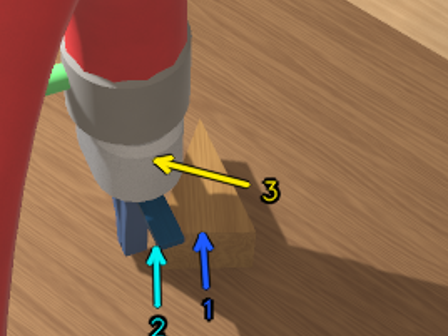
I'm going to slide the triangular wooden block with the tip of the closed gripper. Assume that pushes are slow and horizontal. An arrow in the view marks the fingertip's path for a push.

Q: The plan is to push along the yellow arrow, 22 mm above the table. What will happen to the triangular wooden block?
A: It slides, and turns counterclockwise by about 40° (seen from above).
